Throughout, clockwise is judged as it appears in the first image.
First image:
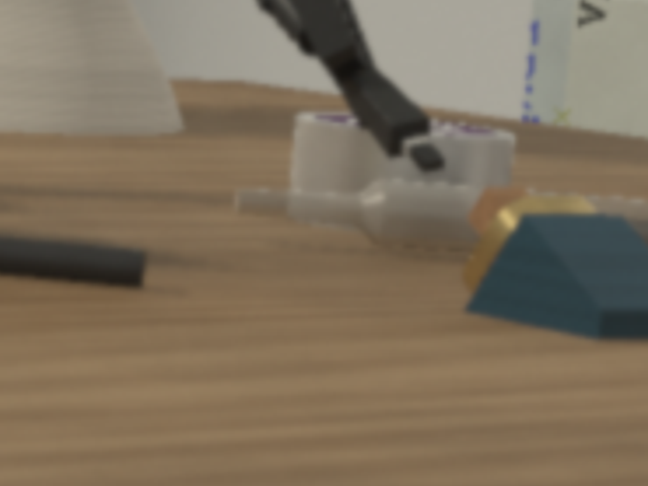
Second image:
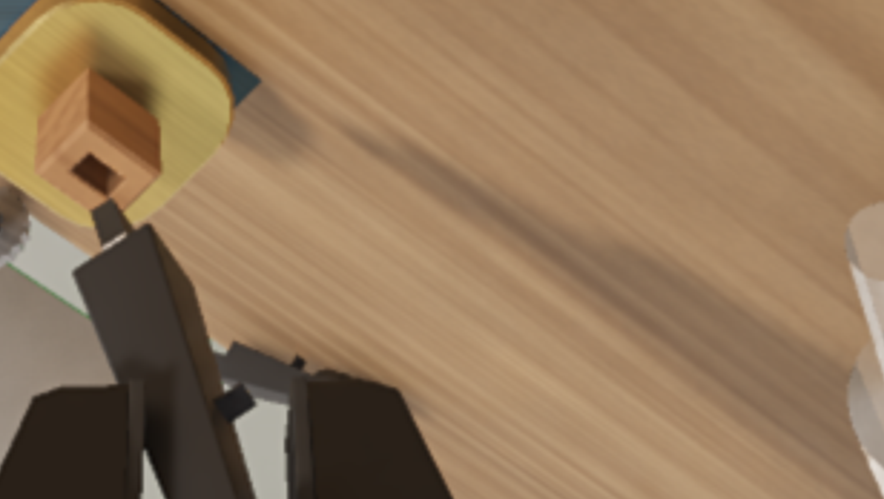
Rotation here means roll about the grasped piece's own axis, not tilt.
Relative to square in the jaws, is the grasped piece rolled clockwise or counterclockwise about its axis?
Clockwise
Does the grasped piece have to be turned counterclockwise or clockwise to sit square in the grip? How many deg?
Counterclockwise, 31.5 degrees
